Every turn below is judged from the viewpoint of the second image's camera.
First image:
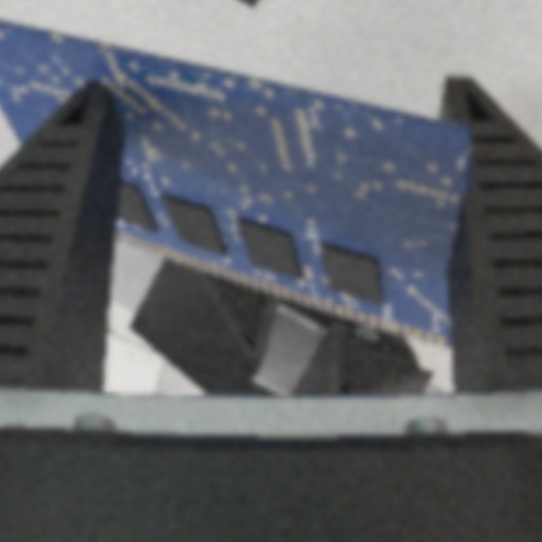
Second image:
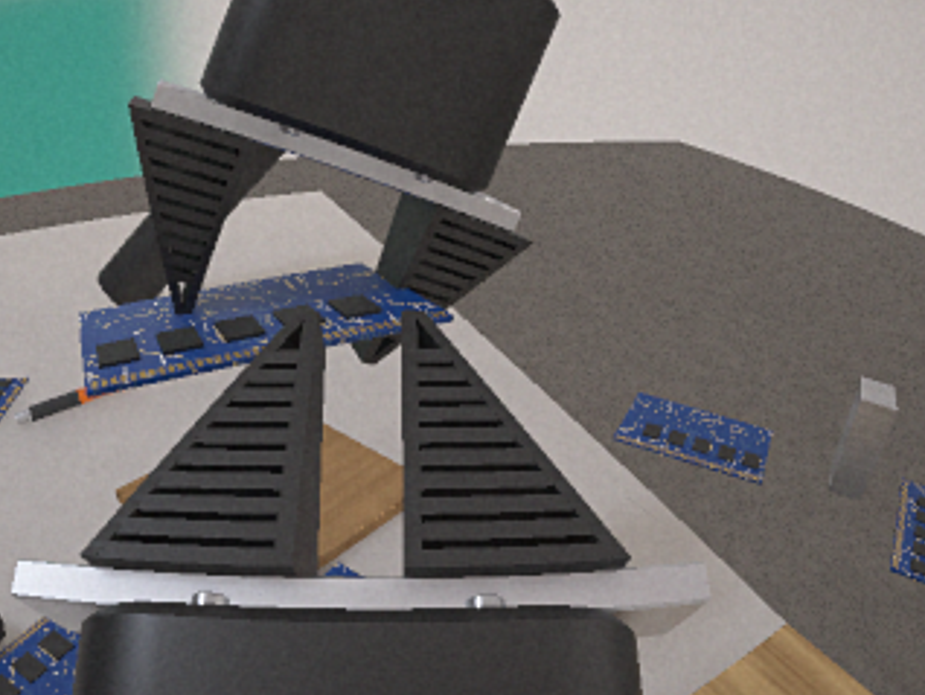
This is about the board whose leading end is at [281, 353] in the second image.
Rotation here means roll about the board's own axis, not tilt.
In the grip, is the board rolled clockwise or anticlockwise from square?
anticlockwise
